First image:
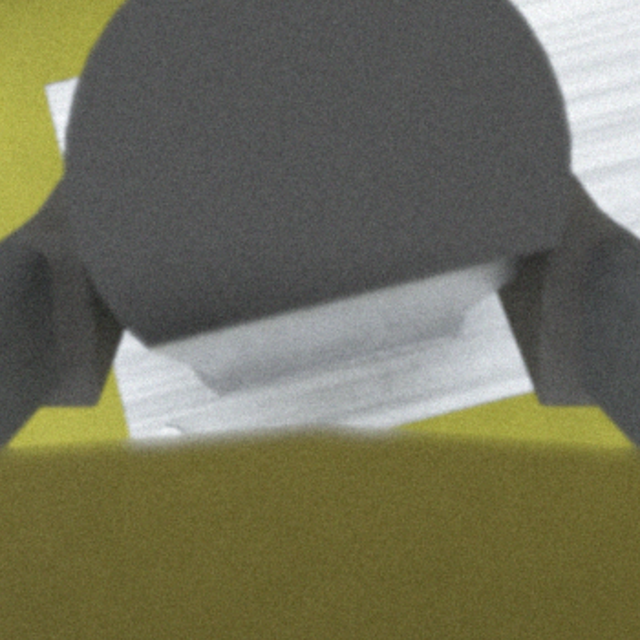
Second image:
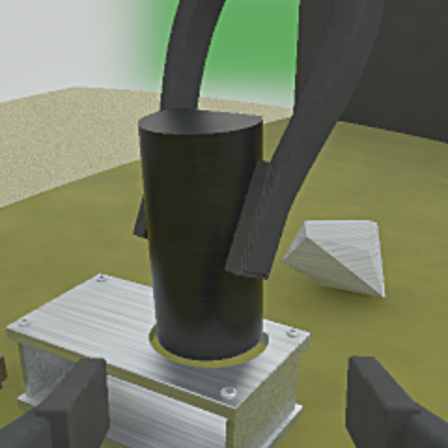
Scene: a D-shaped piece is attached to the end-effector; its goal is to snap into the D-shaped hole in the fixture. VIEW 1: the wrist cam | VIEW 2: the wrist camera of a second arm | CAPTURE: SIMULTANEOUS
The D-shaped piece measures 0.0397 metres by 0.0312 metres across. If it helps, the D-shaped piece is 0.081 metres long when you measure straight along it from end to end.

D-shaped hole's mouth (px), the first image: [315, 270]
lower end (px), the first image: [316, 274]
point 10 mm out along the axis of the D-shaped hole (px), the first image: [314, 267]
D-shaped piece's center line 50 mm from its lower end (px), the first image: [316, 219]
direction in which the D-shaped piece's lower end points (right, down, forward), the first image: [0.03, 0.11, 0.99]
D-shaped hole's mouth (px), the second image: [208, 335]
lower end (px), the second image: [209, 331]
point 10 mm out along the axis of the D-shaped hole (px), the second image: [209, 312]
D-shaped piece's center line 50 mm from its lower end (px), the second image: [204, 206]
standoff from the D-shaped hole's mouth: 1.7 mm
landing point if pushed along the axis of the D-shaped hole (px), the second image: [209, 335]
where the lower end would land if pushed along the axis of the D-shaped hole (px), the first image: [316, 275]
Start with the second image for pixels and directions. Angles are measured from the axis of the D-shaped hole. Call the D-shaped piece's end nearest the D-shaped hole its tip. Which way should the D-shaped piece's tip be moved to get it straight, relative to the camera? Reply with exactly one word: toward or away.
toward
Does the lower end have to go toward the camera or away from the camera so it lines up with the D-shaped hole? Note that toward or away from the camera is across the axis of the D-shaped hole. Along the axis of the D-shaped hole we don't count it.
toward
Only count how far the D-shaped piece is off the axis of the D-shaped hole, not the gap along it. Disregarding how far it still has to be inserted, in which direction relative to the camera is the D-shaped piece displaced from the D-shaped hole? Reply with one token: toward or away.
away
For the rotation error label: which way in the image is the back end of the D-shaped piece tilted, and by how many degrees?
Left, 3.4°
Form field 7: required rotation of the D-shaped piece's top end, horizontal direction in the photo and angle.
Right, 3.4°
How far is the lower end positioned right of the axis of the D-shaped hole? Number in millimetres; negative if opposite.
0.3
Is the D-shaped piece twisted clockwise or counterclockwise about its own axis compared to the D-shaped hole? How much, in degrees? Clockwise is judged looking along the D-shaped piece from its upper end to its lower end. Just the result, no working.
0.0°
